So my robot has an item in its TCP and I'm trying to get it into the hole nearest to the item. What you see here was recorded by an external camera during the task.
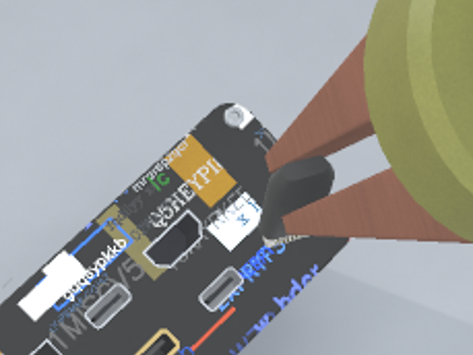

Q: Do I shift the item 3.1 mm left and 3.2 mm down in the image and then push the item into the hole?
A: No. Swing the item's tail end 12 degrees right and 8 degrees down in the image, pivoting on its leading end. Roll it 28 degrees counterclockwise, as seen from its tail end. Then make that move, and slide it straight in.
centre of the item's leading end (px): x=286, y=234
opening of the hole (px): x=221, y=289
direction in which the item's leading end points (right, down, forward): [-0.18, 0.39, 0.90]
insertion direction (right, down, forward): [-0.38, 0.25, 0.89]
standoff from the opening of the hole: 47.9 mm
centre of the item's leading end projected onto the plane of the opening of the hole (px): x=232, y=279
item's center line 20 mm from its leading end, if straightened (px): x=311, y=213
